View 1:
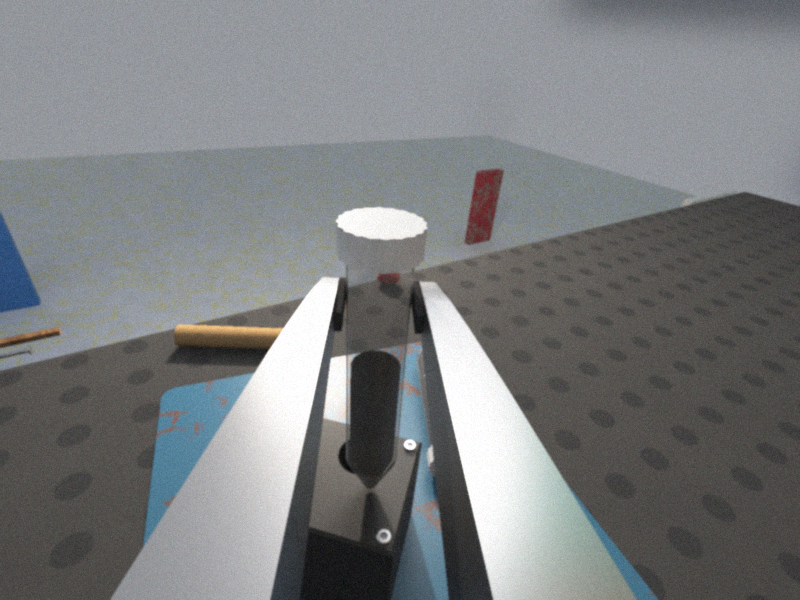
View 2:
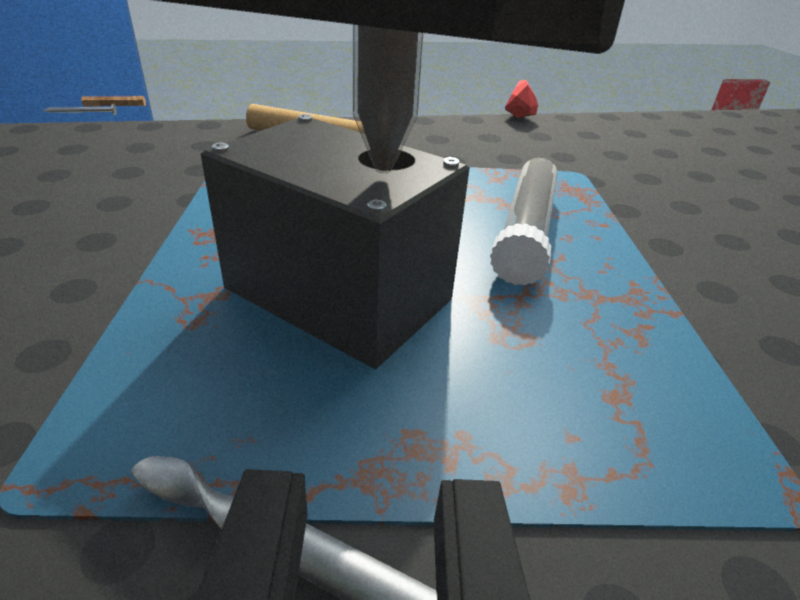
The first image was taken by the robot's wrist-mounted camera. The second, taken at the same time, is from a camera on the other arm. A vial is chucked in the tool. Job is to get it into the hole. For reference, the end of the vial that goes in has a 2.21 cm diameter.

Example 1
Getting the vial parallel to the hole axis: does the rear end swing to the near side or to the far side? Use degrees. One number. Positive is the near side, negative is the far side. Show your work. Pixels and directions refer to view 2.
Tip at [383, 170]
30 mm back along its center line: [386, 83]
If it were straight, that would be at [386, 84]
The difference has a component of 0.6 px to the far side
At about 0.85 px/mm, that's 0.6 / 0.85 = 0.7 mm
Its rear end leans asin(0.7 / 30) = 1° that way, so its tip points to the near side
Final answer: 1
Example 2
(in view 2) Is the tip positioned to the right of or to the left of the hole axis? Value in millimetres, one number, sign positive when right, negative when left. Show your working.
Tip at [383, 170], hole at [386, 158]
Gap along the axis ≈ 3.0 mm
Pushed straight in, it lands at [383, 178]
Its miss has a component of 3.1 px left
Scale that way ≈ 2.66 px/mm
Offset = 3.1 / 2.66 = 1.2 mm
Final answer: -1.2
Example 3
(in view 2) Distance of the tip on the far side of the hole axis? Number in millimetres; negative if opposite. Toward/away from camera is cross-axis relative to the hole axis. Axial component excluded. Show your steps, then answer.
View 2: tip at [383, 170], hole at [386, 158]
View 1: tip at [370, 483], hole at [361, 454]
Let g be the gap along the axis, d the offset away from view 2's camera, and s the offset to the right in view 2
s ≈ -1.2 mm
In view 2 it looks -4.1 mm out along the axis: 0.93 g + 0.38 d = -4.1
In view 1 it looks -12.3 mm out along the axis: 0.61 g + 0.75 d + 0.25 s = -12.3
Solving: g = 3.2 mm, d = -18.6 mm
Final answer: -18.6
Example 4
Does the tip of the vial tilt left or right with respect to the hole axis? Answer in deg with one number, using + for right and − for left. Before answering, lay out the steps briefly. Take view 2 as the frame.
Tip at [383, 170]
30 mm back along its center line: [386, 83]
If it were straight, that would be at [386, 84]
The difference has a component of 0.2 px right
At about 3.06 px/mm, that's 0.2 / 3.06 = 0.1 mm
Its rear end leans asin(0.1 / 30) = 0° that way
Final answer: 0
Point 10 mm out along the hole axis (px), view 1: [361, 441]
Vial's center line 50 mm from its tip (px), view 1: [373, 403]
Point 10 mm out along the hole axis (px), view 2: [387, 133]
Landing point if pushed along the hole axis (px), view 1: [370, 487]
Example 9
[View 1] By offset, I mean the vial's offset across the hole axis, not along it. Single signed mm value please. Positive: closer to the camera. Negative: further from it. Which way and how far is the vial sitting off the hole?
17.7
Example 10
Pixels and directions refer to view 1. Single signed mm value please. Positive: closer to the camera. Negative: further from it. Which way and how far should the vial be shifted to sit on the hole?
-17.7
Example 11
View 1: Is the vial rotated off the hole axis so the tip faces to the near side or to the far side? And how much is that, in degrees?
Near side, 1°
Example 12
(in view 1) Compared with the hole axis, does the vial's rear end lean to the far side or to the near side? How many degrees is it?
Far side, 1°
